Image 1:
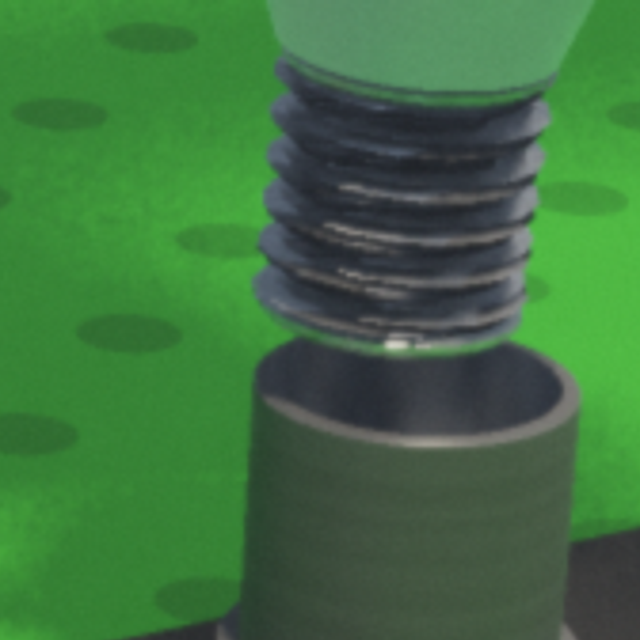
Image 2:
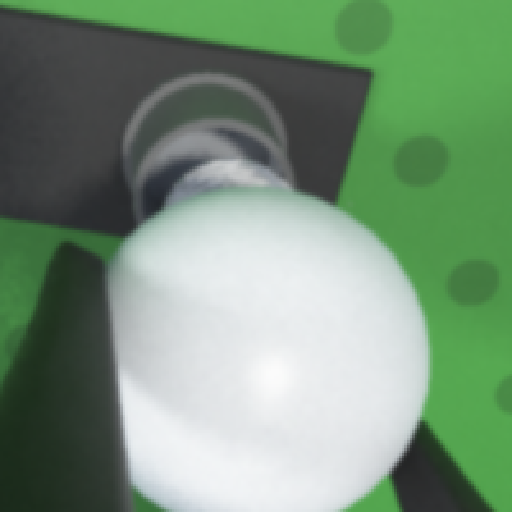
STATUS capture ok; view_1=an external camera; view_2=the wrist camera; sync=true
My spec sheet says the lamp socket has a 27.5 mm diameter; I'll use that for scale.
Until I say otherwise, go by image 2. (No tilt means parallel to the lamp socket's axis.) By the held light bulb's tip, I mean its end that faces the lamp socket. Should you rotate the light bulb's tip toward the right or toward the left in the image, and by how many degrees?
Toward the left, 1.9°
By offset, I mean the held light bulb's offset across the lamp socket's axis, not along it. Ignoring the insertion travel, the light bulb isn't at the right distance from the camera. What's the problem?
It's too far from the camera.
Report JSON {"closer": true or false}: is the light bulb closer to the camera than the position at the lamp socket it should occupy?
{"closer": false}
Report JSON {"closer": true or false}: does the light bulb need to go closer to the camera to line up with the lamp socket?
{"closer": true}
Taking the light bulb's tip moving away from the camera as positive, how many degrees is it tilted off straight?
1.8°
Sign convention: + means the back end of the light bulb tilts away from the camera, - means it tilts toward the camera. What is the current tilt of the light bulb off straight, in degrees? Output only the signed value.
-1.8
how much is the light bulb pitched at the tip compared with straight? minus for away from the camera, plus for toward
-1.8°
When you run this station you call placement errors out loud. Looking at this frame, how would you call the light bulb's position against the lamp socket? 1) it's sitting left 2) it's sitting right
2
